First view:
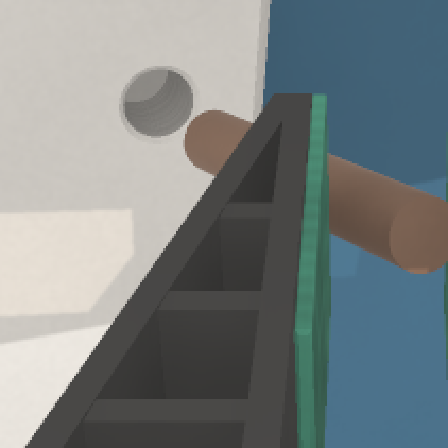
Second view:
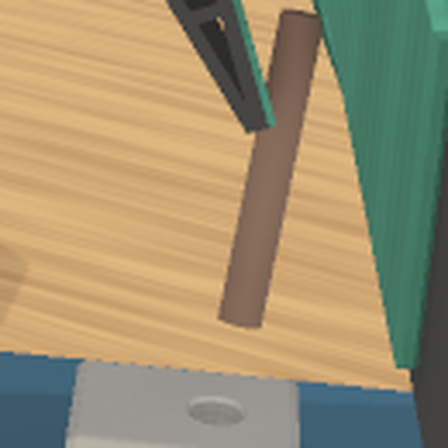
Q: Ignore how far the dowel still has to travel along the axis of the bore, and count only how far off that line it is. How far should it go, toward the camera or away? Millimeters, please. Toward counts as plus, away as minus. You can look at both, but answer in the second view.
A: +0.8 mm

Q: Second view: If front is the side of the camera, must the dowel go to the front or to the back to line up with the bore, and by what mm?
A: To the front, 0.8 mm.

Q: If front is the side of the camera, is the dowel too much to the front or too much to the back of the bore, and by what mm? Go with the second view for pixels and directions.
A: Too much to the back, 0.8 mm.

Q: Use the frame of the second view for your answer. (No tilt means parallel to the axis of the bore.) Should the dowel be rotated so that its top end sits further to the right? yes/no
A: no

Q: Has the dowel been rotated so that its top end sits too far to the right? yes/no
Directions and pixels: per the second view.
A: yes

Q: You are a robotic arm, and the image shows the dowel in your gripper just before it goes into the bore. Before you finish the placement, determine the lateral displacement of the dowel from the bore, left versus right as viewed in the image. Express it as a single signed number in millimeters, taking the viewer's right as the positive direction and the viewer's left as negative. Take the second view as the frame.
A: +1.7 mm

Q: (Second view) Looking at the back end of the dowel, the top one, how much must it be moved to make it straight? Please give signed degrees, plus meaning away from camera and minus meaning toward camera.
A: -11°

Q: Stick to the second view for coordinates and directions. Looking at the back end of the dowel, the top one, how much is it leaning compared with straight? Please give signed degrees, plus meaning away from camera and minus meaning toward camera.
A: +11°

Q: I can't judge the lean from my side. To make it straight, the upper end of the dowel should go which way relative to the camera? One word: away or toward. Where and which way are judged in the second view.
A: toward
